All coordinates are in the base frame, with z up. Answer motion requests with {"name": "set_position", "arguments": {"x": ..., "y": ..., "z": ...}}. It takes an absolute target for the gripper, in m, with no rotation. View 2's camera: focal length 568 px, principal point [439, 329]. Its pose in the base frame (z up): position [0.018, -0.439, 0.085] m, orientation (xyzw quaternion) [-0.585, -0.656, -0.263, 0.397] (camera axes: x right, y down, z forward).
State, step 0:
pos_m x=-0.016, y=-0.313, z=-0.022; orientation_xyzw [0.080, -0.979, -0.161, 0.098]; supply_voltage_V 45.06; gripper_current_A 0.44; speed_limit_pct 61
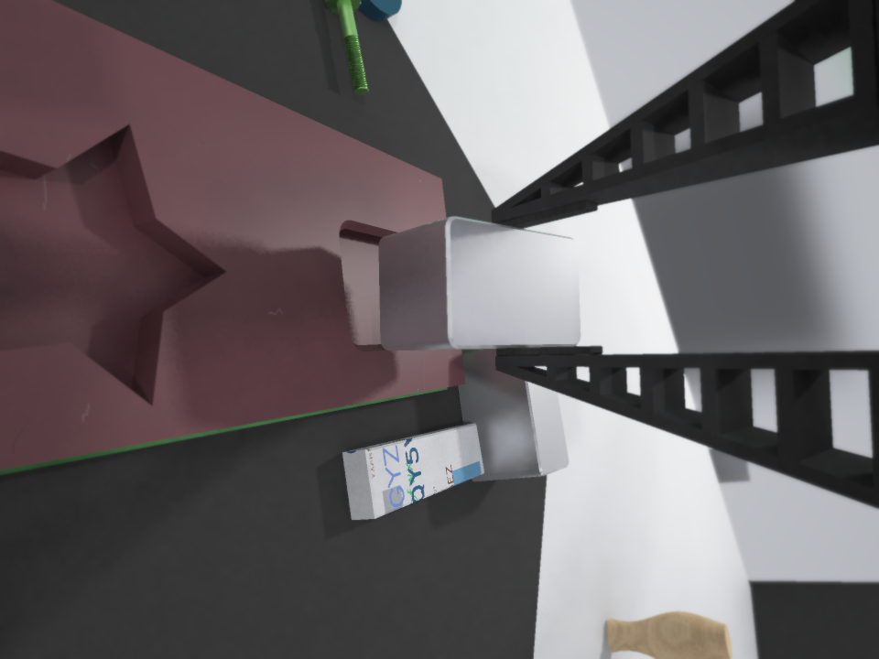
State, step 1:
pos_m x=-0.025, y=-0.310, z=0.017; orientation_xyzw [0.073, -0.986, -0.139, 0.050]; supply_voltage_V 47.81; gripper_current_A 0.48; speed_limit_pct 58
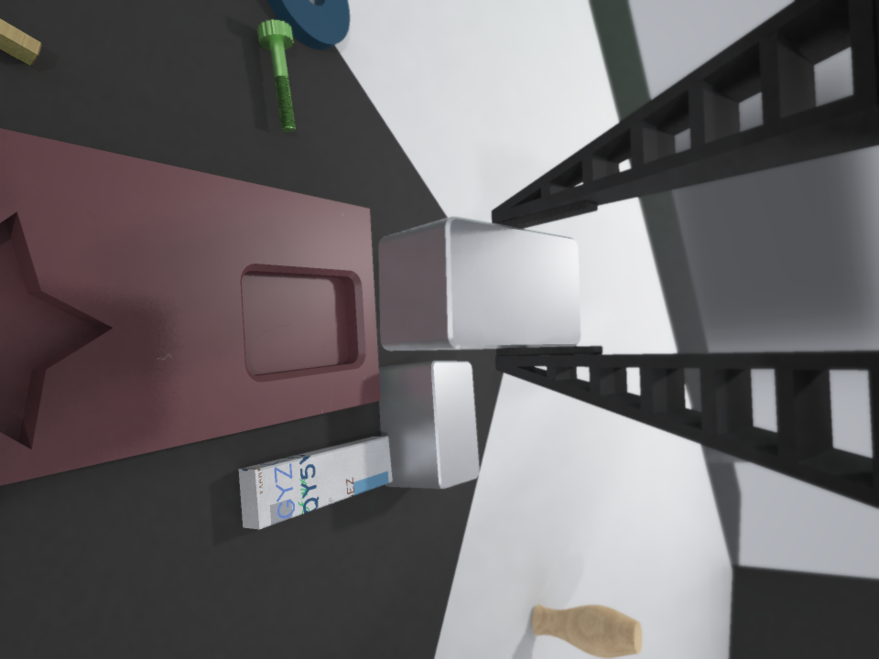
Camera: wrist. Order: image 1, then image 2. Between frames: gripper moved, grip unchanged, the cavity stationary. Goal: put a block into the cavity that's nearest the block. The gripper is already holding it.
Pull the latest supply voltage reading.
47.81 V

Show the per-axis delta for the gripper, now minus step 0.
x=-0.009, y=0.003, z=0.039

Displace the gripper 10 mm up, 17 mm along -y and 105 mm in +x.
{"name": "set_position", "arguments": {"x": 0.080, "y": -0.327, "z": 0.027}}

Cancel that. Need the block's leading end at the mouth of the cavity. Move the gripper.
{"name": "set_position", "arguments": {"x": -0.025, "y": -0.312, "z": -0.038}}
